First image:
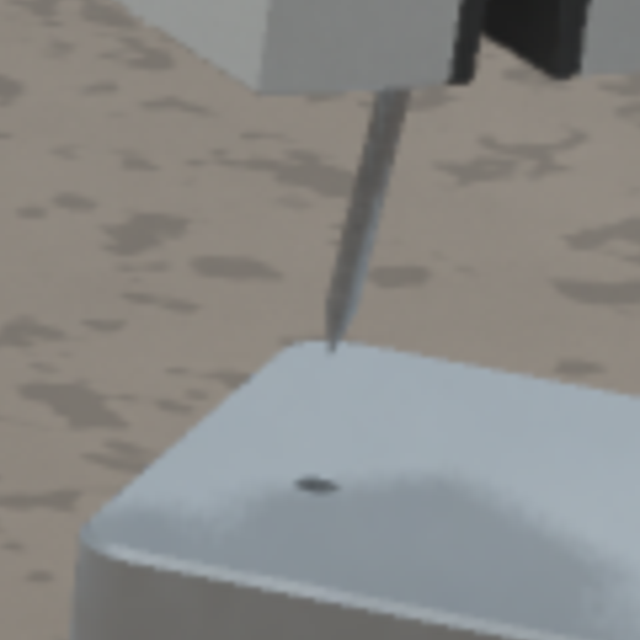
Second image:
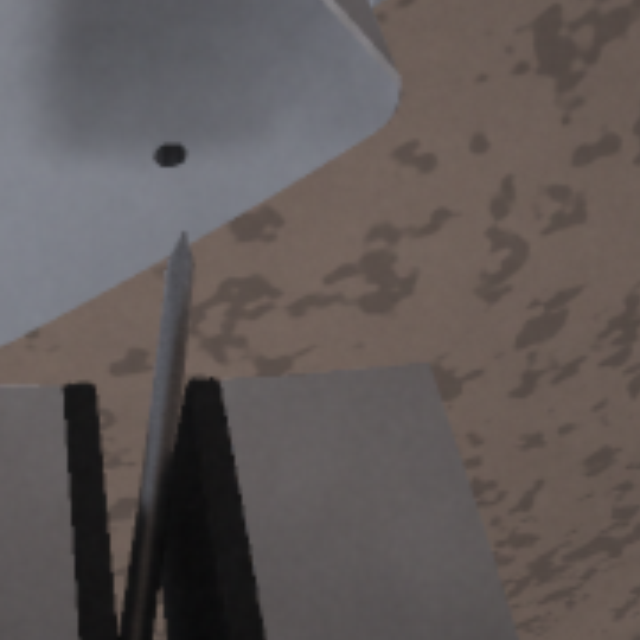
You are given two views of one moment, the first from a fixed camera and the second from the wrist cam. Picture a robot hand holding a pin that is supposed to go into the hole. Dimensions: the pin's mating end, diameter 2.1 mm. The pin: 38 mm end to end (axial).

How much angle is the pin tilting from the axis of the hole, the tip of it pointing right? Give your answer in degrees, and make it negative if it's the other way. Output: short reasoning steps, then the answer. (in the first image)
Tip at (329, 355)
10 mm back along its center line: (368, 197)
If it were straight, that would be at (346, 198)
The difference has a component of 21.6 px right
At about 16.44 px/mm, that's 21.6 / 16.44 = 1.3 mm
Its back end leans asin(1.3 / 10) = 7° that way, so its tip points left
Answer: -7

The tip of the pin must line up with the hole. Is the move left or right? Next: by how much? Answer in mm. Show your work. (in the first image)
Tip at (329, 355), hole at (316, 485)
Gap along the axis ≈ 8.5 mm
Pushed straight in, it lands at (315, 485)
Its miss has a component of 0.7 px left
Scale that way ≈ 16.22 px/mm
Offset = 0.7 / 16.22 = 0.0 mm
Answer: 0.0 mm

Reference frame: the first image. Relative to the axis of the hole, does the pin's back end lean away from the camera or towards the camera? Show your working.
If it were straight, the pin would be seen about 72° from end-on
It's seen about 81° from end-on
Its back end leans 81 - 72 = 9° away from the camera, so its tip points towards the camera
Answer: away
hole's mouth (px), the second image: (170, 155)
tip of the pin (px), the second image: (184, 232)
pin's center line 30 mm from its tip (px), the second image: (141, 594)
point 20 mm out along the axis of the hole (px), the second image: (203, 352)
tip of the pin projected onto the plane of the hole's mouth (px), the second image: (170, 155)

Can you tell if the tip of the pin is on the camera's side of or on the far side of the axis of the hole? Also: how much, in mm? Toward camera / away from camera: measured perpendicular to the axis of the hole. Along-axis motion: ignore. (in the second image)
0.0 mm
